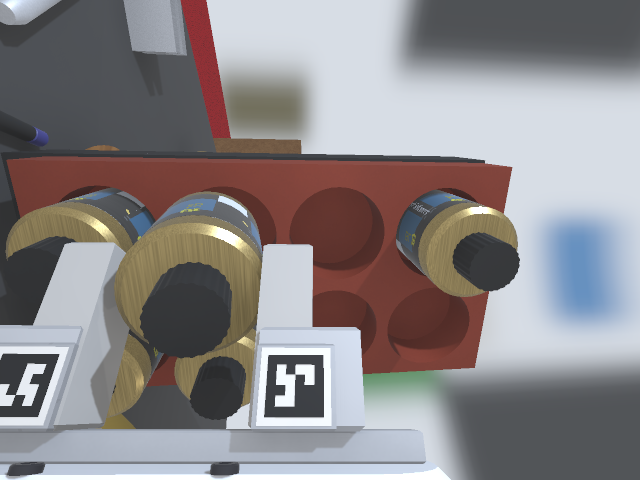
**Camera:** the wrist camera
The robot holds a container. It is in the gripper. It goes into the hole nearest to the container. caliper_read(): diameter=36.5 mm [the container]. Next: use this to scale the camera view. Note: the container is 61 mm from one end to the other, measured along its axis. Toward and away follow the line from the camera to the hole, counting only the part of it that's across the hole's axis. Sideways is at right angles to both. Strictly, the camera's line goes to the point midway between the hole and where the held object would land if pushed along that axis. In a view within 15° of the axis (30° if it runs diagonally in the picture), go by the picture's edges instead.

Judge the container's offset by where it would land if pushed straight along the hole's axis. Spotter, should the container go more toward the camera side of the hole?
No
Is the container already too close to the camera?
Yes
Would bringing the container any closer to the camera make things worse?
Yes
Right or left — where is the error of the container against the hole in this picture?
Left
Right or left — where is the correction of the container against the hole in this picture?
Right
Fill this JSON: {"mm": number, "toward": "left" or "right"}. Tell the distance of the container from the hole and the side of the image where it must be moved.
{"mm": 4.8, "toward": "right"}
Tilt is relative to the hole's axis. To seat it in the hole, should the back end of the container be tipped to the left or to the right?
left
